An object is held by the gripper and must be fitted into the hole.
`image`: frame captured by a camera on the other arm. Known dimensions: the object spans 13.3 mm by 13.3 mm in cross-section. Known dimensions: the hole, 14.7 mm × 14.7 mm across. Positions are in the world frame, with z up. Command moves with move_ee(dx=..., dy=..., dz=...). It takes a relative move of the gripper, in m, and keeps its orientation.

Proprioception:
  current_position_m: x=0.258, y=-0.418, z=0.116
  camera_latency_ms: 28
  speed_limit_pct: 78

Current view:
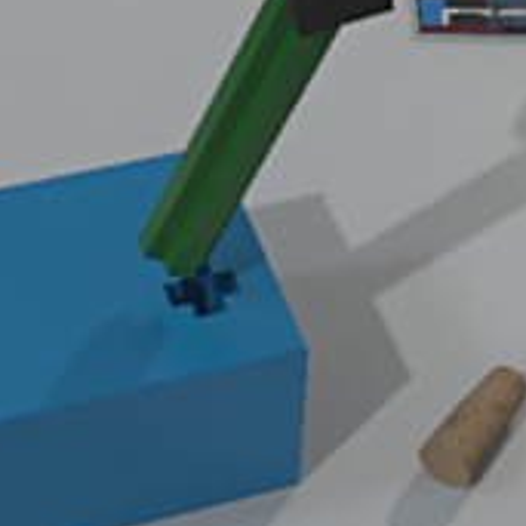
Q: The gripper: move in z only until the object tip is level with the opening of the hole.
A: move_ee(dx=0.000, dy=0.000, dz=-0.010)

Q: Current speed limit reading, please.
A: 78%
